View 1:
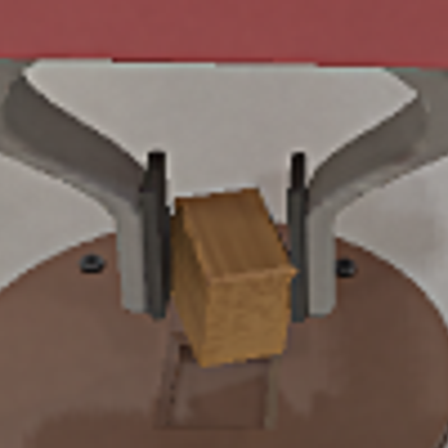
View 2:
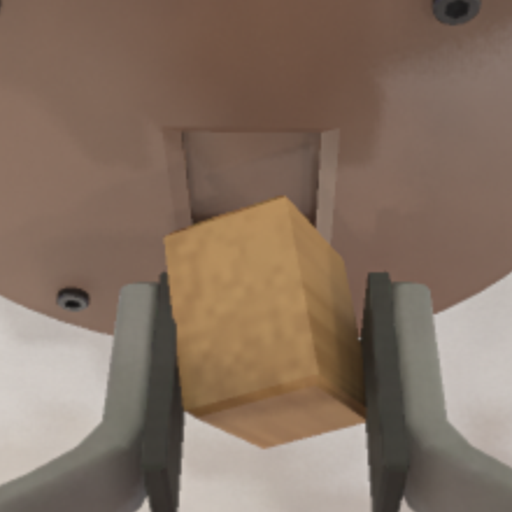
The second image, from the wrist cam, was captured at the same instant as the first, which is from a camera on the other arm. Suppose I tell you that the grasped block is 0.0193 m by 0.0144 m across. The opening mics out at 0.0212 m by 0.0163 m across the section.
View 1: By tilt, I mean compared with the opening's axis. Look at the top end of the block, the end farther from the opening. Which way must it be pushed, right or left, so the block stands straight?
Left
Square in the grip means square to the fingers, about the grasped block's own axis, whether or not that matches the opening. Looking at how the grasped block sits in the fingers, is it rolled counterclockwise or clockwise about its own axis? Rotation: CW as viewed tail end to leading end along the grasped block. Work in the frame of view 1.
counterclockwise
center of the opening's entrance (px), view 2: (252, 195)
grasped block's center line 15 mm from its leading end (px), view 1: (231, 257)
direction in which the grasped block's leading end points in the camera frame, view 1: [-0.18, 0.58, 0.79]
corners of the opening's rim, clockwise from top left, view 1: (179, 339), (271, 340), (264, 422), (166, 420)
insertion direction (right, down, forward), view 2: [0.00, -0.81, 0.59]
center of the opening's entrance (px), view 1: (220, 379)
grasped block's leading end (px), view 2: (257, 243)
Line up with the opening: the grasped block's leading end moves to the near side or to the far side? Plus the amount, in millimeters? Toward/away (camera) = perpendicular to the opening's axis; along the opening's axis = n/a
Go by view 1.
near side, 3.7 mm
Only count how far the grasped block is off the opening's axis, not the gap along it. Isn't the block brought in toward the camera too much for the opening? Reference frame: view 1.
No
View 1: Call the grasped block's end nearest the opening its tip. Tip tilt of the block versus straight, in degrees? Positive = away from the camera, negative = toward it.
+9.8°
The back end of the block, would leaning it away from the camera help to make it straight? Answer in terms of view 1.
Yes
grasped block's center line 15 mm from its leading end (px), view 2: (278, 366)
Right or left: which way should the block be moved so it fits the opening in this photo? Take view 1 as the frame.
left
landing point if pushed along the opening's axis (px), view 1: (227, 365)
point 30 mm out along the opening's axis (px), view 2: (247, 419)
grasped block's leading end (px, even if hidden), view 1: (223, 320)
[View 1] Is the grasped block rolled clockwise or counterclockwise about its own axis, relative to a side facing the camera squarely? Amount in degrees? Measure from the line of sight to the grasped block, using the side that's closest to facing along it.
counterclockwise, 23.2°
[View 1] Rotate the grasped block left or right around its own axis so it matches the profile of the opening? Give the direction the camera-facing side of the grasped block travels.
left
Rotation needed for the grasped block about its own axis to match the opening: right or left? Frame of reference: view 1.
left
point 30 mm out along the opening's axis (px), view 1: (208, 235)
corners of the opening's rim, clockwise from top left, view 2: (180, 138), (321, 139), (315, 244), (193, 243)
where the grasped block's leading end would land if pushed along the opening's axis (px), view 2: (259, 176)
